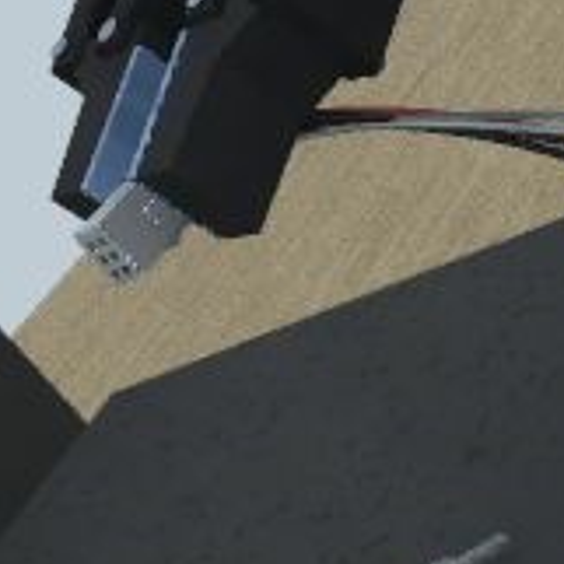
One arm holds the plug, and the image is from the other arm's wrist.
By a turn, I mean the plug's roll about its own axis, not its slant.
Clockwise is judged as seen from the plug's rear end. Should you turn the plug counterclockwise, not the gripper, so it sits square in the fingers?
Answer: yes
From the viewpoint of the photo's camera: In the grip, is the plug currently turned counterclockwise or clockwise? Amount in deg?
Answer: 8.9° counterclockwise
